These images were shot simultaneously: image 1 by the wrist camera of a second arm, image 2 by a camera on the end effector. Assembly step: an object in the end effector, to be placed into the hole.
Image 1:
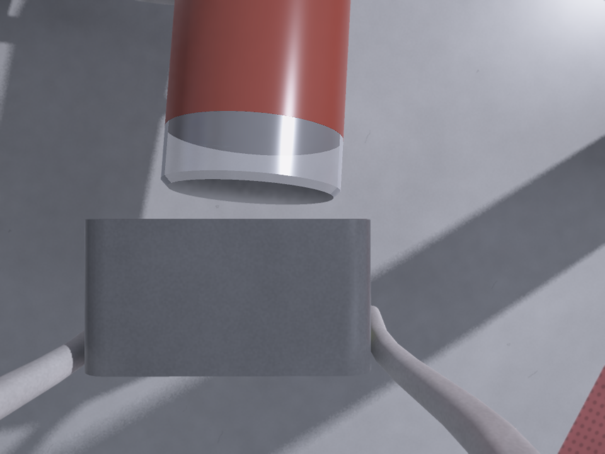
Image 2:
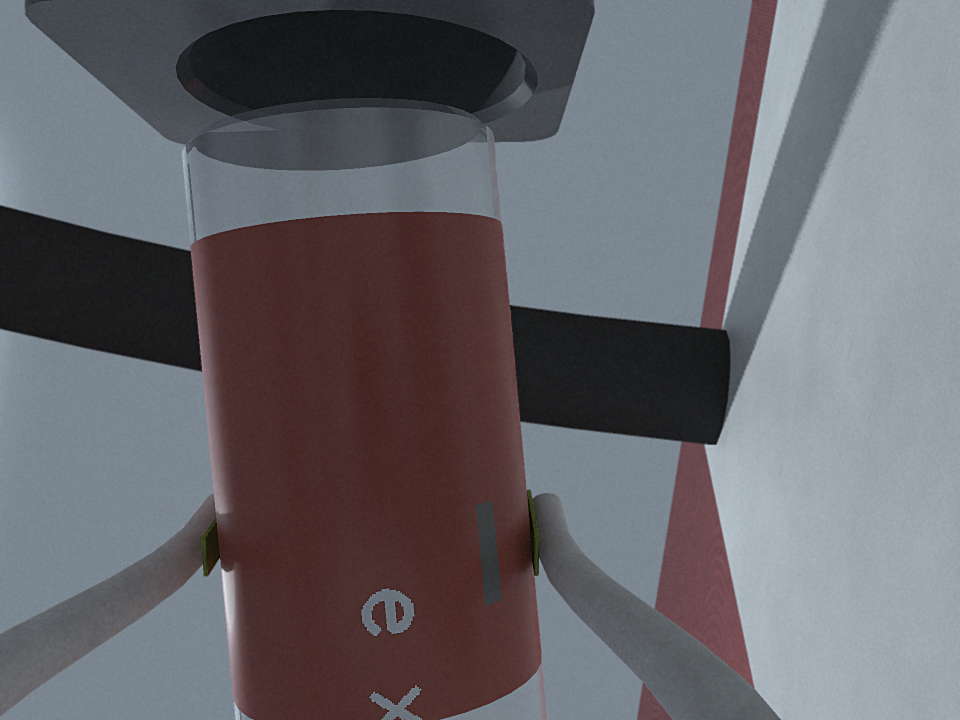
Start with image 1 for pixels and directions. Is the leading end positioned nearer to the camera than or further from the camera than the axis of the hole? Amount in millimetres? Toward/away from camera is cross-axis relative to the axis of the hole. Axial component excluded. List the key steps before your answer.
Image 1: leading end at (251, 193), hole at (244, 221)
Image 2: leading end at (340, 139), hole at (361, 86)
Let g be the gap along the axis, d the offset away from image 1's camera, and s the offset to the right in image 1
s ≈ 2.2 mm
In image 1 it looks 8.6 mm out along the axis: 1.0 g - 0.02 d = 8.6
In image 2 it looks -3.7 mm across the axis (right is positive): 0.98 d + 0.21 s = -3.7
Solving: g = 8.5 mm, d = -4.2 mm
So: nearer, 4.2 mm
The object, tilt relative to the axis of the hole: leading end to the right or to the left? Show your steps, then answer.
Leading end at (251, 193)
50 mm back along its center line: (261, 34)
If it were straight, that would be at (251, 29)
The difference has a component of 10.7 px to the right
At about 3.25 px/mm, that's 10.7 / 3.25 = 3.3 mm
Its rear end leans asin(3.3 / 50) = 4° that way, so its leading end points to the left
So: left
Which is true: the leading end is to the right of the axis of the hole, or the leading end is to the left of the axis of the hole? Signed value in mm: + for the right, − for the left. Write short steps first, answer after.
Leading end at (251, 193), hole at (244, 221)
Gap along the axis ≈ 8.5 mm
Pushed straight in, it lands at (251, 221)
Its miss has a component of 7.3 px to the right
Scale that way ≈ 3.26 px/mm
Offset = 7.3 / 3.26 = 2.2 mm
So: 2.2
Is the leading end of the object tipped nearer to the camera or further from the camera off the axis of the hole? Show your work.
Leading end at (251, 193)
50 mm back along its center line: (261, 34)
If it were straight, that would be at (251, 29)
The difference has a component of 3.9 px further from the camera
At about 1.13 px/mm, that's 3.9 / 1.13 = 3.5 mm
Its rear end leans asin(3.5 / 50) = 4° that way, so its leading end points nearer to the camera
So: nearer
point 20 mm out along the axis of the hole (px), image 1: (244, 157)
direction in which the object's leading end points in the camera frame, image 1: [-0.06, 0.99, -0.08]
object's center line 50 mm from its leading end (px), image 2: (367, 420)
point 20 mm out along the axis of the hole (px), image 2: (362, 200)
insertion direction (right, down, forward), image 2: [-0.02, -1.00, 0.05]
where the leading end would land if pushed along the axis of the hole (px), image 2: (340, 92)
